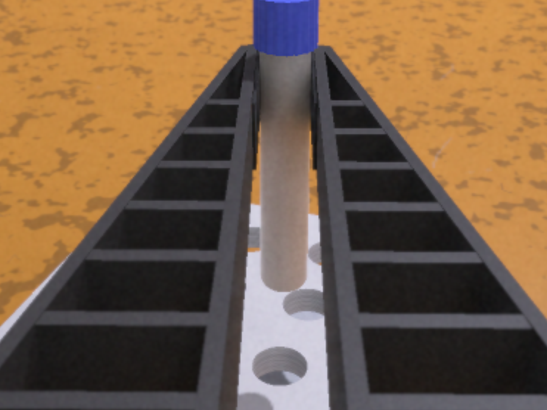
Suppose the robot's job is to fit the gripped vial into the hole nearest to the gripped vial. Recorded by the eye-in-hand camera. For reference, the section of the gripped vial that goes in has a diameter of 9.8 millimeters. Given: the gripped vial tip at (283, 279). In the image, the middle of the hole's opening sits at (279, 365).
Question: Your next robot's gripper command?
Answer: It's lined up and straight, so push it straight in.
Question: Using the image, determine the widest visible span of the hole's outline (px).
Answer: 56 px
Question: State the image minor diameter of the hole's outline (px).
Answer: 39 px
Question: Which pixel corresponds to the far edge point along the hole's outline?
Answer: (279, 346)
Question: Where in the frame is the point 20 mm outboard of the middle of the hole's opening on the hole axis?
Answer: (280, 287)
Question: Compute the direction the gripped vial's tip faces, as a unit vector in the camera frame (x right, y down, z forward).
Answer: [-0.01, 0.94, 0.33]
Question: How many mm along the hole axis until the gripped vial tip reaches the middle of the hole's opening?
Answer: 21.6 mm
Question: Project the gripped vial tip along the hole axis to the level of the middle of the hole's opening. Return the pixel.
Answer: (283, 363)
